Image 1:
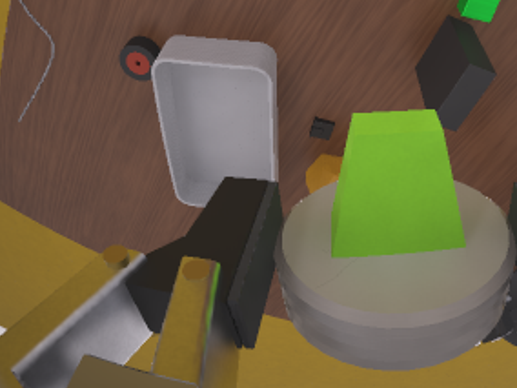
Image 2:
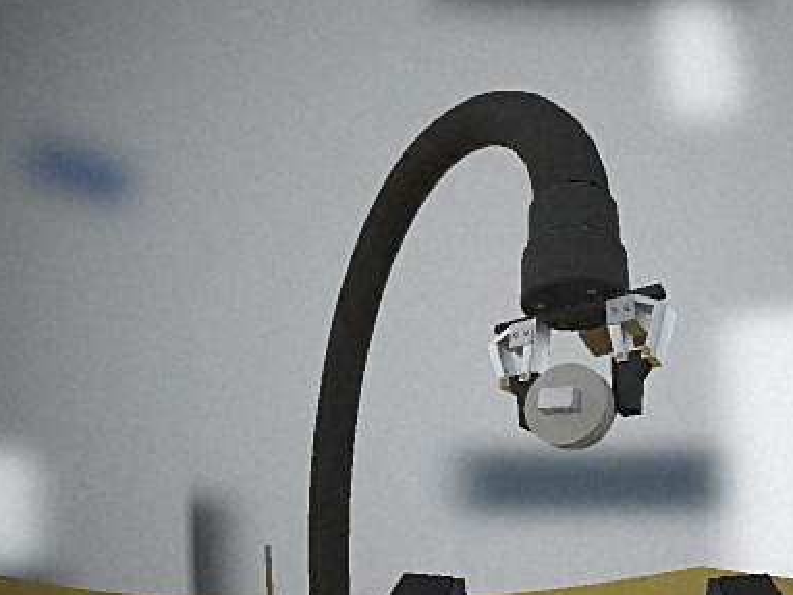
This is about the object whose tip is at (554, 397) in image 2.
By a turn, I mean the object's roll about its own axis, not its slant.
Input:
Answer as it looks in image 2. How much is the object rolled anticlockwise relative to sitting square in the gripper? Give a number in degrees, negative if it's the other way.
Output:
-6
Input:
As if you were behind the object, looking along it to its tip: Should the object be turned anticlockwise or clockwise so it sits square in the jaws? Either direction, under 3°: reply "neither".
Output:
Clockwise
